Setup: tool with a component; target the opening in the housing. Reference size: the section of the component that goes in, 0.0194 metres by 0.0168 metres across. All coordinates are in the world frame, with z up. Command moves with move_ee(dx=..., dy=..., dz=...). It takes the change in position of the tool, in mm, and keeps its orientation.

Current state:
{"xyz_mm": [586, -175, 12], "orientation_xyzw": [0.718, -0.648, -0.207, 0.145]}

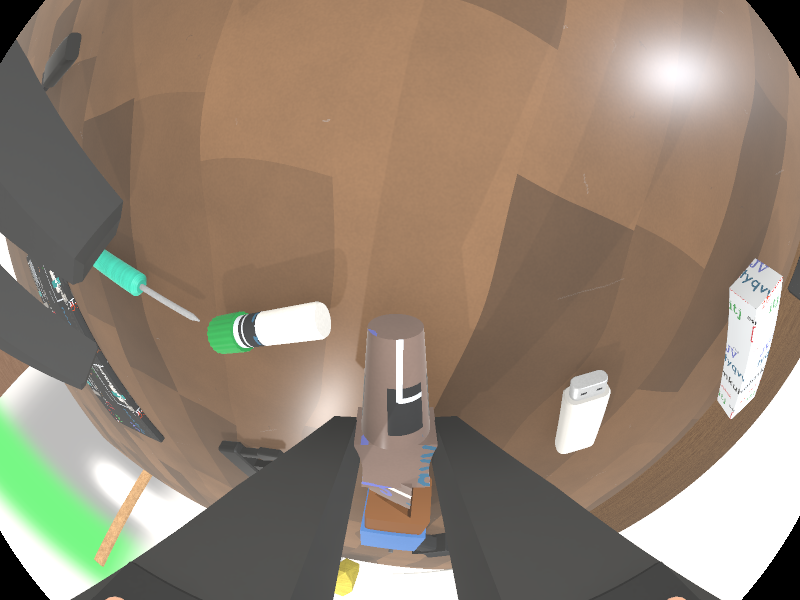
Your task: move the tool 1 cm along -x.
move_ee(dx=-10, dy=0, dz=0)
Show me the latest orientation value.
[0.718, -0.648, -0.207, 0.145]
